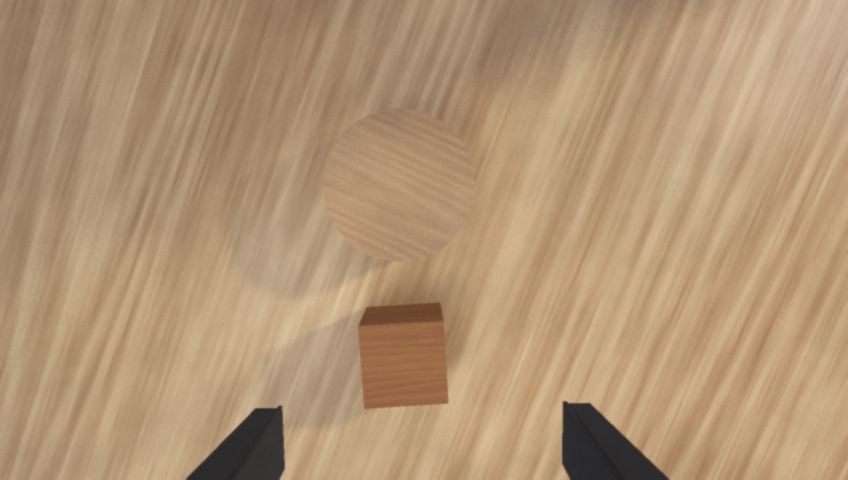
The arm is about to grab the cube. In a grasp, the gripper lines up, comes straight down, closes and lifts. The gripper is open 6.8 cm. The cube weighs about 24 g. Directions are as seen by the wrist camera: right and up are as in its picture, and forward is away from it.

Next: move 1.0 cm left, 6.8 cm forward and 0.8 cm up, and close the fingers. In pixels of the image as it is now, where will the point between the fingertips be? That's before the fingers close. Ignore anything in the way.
(398, 344)

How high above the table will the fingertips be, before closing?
4.4 cm

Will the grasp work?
No.

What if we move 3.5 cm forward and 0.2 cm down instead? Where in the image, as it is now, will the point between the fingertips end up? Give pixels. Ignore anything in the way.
(423, 399)

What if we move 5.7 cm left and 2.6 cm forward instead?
(229, 401)

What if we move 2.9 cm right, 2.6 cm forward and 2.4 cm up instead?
(520, 319)

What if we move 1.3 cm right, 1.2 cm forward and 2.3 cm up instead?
(472, 332)

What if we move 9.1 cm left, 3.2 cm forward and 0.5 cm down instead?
(127, 413)

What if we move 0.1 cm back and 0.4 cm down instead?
(423, 453)
